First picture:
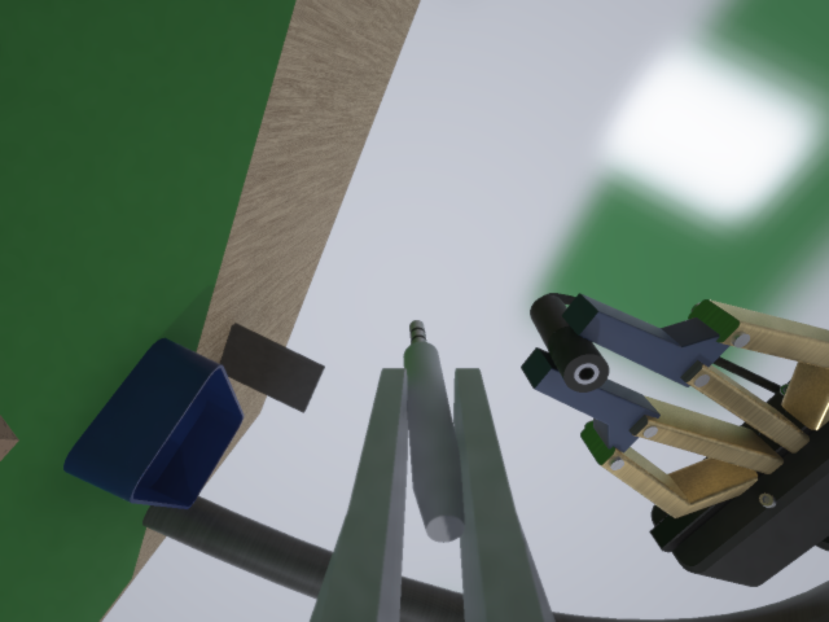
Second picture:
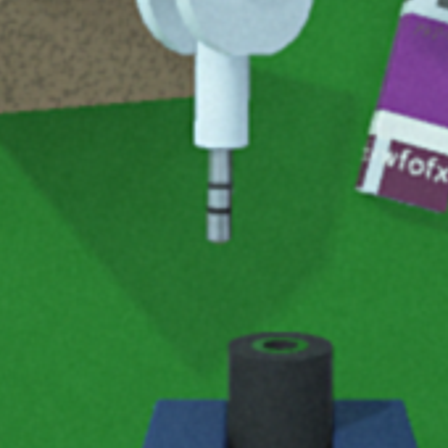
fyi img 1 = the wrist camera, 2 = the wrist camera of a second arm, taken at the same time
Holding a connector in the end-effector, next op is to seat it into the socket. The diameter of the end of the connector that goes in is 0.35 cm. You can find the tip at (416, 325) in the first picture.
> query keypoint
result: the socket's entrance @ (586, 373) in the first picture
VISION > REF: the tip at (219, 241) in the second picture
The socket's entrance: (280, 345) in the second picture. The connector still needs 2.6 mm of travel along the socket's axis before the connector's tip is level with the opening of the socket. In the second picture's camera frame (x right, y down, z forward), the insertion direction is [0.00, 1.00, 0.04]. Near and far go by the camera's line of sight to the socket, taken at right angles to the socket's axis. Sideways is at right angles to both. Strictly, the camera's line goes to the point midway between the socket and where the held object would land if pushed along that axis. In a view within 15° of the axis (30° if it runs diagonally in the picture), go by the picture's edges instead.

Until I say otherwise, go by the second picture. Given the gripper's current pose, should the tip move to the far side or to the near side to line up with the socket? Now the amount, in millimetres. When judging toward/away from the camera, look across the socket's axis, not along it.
near side, 44.6 mm
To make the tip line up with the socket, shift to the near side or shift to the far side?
near side
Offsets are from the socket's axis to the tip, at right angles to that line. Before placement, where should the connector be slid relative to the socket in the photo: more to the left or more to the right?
It should be slid more to the right.
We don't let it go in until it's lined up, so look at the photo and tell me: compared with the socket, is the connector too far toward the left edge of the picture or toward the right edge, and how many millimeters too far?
Toward the left edge, 7.4 mm
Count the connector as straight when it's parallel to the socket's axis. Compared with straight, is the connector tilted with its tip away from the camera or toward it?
It's tilted with its tip away from the camera.
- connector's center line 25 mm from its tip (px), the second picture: (222, 65)
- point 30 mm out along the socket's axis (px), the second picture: (280, 67)
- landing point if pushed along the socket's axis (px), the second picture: (219, 259)
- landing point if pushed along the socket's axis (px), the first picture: (416, 320)
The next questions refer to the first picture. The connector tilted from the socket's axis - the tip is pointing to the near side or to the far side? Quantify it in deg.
near side, 1°
